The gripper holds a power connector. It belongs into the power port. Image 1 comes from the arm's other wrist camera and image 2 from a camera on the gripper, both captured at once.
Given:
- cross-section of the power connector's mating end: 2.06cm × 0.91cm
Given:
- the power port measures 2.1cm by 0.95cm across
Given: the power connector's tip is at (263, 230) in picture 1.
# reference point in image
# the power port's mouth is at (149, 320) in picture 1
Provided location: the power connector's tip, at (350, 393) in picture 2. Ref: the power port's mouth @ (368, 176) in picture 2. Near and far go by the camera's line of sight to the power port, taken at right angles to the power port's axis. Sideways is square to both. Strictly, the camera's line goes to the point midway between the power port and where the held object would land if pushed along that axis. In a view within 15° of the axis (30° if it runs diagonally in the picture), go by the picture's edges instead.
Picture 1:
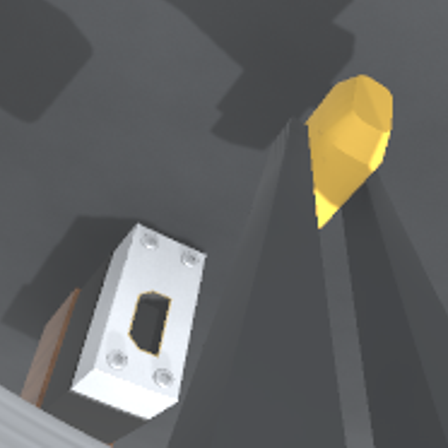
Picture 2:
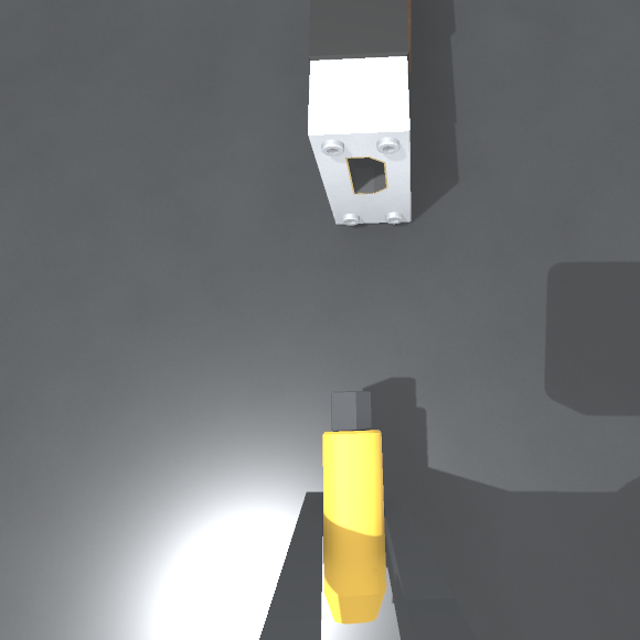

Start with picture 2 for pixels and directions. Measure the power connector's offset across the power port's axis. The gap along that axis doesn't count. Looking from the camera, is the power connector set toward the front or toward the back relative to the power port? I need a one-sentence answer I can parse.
It is set toward the back.
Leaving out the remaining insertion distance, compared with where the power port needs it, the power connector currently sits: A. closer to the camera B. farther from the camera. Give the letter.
B
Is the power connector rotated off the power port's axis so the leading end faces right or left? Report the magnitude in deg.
Left, 1°
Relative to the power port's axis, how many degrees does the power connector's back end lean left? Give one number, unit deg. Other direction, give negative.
-1
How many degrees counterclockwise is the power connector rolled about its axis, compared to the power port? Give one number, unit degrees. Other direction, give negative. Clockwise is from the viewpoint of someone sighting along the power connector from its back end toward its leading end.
-8
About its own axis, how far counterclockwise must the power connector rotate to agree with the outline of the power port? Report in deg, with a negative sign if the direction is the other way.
8
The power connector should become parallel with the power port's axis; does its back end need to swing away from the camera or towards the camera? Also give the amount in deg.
Towards, 4°
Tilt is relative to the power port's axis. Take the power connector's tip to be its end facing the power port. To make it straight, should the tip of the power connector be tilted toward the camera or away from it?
The tip should be tilted 4° away from the camera.
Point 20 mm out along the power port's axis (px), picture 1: (176, 295)
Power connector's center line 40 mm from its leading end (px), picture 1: (355, 124)
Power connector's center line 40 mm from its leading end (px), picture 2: (353, 575)
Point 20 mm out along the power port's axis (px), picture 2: (368, 243)
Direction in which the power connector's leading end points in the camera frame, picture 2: [-0.03, -0.95, 0.30]
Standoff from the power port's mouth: 59 mm
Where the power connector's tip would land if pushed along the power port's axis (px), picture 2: (351, 181)
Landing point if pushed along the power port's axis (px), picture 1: (166, 320)
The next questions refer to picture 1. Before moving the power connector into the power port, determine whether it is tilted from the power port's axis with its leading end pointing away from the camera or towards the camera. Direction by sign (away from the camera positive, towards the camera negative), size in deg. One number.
-3
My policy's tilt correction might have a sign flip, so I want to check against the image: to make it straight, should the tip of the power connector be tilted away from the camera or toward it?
The tip should be tilted away from the camera.
